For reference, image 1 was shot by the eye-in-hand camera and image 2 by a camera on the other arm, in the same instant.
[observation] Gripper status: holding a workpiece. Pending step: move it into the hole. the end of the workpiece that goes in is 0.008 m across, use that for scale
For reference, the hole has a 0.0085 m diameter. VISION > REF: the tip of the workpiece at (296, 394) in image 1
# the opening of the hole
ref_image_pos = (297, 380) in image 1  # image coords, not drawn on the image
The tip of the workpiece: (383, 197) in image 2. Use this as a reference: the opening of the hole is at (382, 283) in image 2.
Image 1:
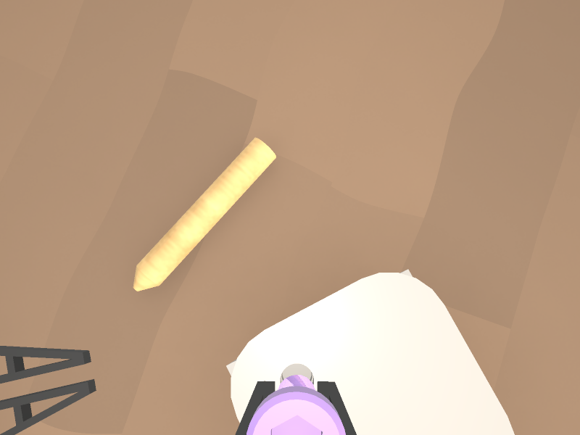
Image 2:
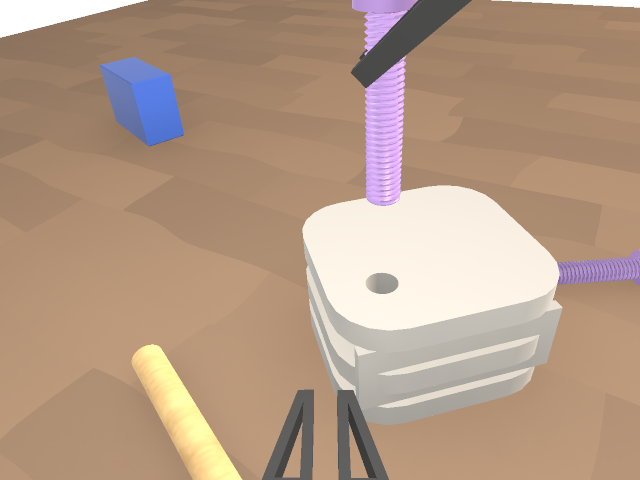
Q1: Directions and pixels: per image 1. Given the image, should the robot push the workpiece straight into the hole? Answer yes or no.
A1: Yes. It's lined up and straight, so guide it straight in.
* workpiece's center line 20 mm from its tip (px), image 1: (296, 409)
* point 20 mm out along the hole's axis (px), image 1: (297, 390)
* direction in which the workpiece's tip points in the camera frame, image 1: [0.01, 0.18, 0.98]
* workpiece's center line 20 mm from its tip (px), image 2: (384, 113)
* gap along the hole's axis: 25.5 mm
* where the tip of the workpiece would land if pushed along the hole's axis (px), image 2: (381, 283)
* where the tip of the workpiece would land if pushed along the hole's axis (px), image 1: (296, 380)
